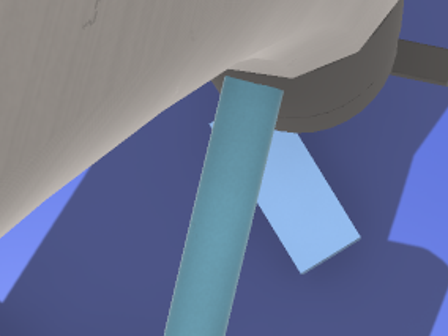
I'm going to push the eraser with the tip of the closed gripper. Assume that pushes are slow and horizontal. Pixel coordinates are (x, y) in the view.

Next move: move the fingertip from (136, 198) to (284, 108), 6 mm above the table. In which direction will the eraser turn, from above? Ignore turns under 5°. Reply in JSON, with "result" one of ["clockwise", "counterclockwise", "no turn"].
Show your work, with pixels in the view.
In the view, it goes mostly right.
The center of mass is at (286, 182).
The push's line passes above the center of mass.
Pushing right, above the center of mass, turns it clockwise.
Answer: {"result": "clockwise"}
